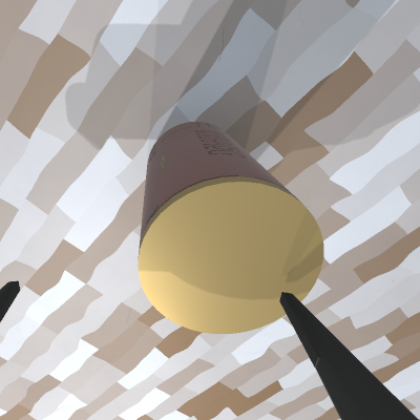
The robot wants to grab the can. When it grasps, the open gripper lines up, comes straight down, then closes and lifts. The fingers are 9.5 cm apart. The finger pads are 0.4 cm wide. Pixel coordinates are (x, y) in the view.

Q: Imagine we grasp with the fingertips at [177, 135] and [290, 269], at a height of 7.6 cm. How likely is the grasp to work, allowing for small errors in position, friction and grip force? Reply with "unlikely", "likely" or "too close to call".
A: too close to call
